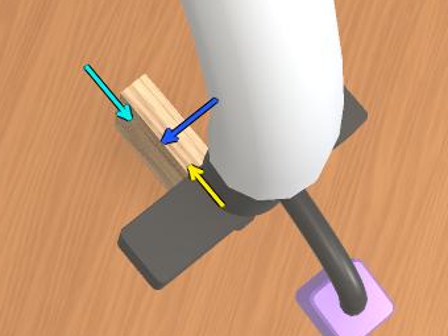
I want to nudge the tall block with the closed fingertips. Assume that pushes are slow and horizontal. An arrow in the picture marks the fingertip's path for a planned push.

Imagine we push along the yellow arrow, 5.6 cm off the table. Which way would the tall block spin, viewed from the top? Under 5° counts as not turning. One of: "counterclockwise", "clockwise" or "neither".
neither
